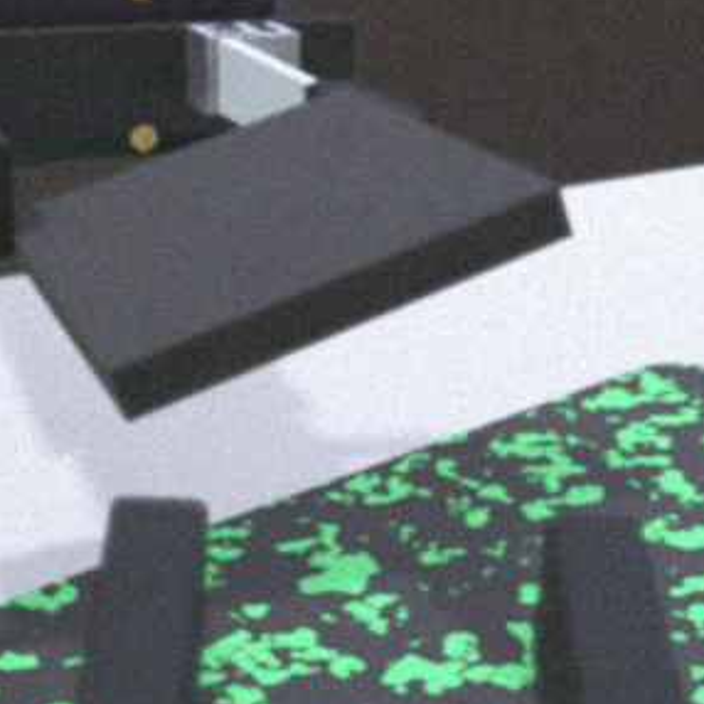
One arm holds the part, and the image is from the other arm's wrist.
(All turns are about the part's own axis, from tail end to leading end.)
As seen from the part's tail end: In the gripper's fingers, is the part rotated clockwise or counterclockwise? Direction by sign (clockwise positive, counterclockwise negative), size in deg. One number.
17.5
